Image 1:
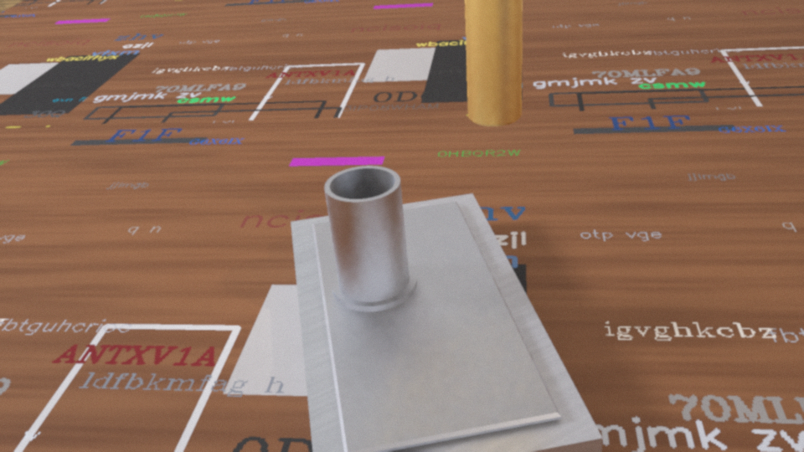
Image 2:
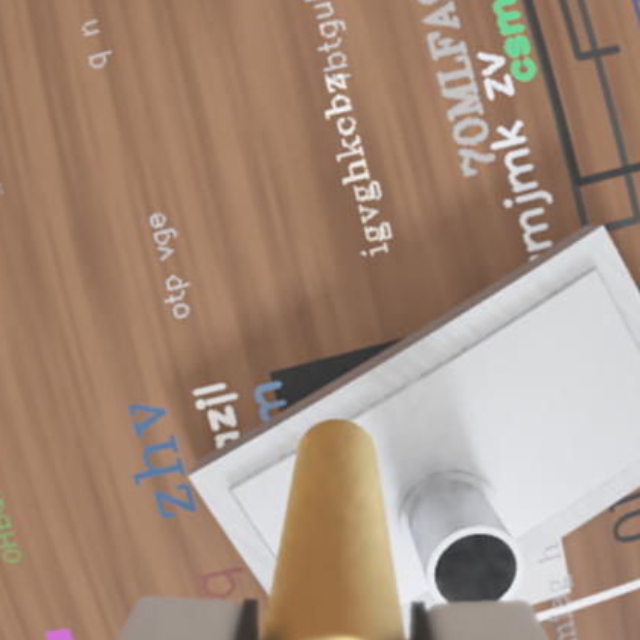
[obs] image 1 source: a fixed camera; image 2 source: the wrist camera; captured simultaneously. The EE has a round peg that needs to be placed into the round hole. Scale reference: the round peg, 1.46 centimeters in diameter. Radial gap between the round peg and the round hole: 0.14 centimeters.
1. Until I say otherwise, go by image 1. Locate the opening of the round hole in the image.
(362, 183)

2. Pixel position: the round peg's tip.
(494, 117)

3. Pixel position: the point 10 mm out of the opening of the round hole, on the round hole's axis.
(358, 149)

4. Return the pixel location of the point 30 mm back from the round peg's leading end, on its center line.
(493, 7)

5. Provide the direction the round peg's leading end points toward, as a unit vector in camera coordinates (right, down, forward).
[0.07, 0.87, 0.48]

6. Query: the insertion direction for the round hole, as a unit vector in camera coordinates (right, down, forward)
[0.08, 0.85, 0.51]

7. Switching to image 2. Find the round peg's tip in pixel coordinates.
(336, 456)

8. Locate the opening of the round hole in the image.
(476, 571)

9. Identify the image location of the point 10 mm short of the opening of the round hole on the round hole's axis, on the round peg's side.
(486, 592)

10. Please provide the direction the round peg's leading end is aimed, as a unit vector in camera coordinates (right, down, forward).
[0.02, -0.02, 1.00]

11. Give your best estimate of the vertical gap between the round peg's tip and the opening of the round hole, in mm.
8.7 mm

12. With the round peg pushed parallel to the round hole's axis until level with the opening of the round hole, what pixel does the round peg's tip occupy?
(334, 443)

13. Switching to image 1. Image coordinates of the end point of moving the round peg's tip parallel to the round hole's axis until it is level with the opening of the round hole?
(495, 146)

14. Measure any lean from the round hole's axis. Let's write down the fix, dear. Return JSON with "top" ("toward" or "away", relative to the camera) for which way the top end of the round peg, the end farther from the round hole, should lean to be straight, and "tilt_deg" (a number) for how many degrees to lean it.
{"top": "toward", "tilt_deg": 2}

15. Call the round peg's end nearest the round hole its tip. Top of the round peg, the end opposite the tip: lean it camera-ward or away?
Camera-ward

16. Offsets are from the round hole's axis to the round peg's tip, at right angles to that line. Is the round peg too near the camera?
No
